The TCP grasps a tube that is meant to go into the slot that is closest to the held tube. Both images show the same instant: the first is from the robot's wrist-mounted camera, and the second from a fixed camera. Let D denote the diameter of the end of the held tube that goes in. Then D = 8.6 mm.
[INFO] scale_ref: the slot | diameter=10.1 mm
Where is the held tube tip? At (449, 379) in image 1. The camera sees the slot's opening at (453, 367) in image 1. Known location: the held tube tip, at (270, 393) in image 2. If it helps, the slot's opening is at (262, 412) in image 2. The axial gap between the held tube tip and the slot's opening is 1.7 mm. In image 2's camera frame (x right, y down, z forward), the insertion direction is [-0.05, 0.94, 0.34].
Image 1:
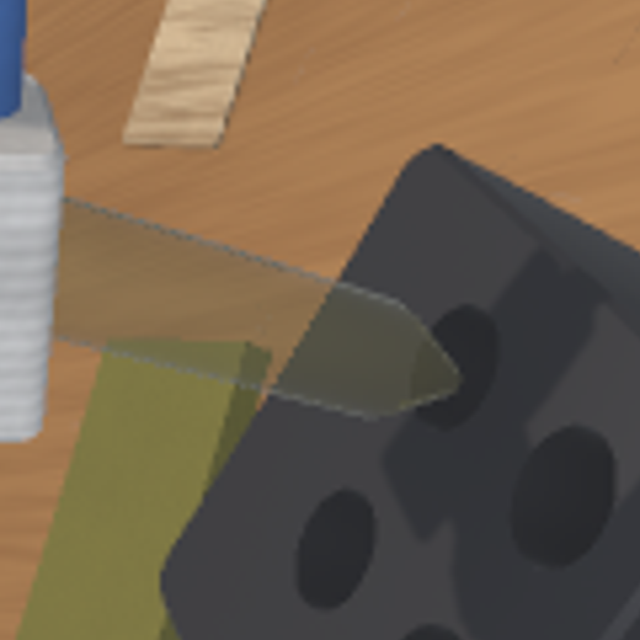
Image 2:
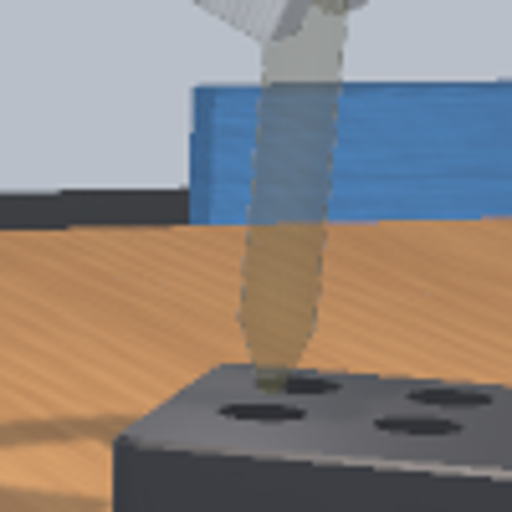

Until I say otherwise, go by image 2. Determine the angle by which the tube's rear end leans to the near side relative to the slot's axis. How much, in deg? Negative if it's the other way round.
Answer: -9
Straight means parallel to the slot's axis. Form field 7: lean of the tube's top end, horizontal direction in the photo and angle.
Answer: Right, 4°
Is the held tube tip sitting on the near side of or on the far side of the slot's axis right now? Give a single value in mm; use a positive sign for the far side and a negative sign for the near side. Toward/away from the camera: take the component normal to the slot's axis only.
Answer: 2.3
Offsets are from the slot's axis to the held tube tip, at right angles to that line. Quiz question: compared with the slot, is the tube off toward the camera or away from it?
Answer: Away from it
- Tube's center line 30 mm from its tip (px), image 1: (132, 288)
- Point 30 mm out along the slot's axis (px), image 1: (124, 228)
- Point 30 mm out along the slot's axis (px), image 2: (270, 136)
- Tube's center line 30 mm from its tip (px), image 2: (297, 117)
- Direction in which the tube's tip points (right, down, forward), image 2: [-0.11, 0.98, 0.18]
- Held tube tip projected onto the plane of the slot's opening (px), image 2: (269, 408)
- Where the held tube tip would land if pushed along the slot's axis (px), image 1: (465, 386)
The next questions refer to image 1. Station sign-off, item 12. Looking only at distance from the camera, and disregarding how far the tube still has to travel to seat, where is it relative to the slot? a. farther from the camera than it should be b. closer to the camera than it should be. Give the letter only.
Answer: b
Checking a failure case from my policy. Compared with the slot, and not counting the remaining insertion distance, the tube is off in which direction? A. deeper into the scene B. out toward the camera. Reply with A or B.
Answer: B
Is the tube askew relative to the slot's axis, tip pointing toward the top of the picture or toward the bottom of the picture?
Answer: Up
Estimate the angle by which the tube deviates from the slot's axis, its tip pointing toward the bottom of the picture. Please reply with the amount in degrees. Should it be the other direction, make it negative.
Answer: -5
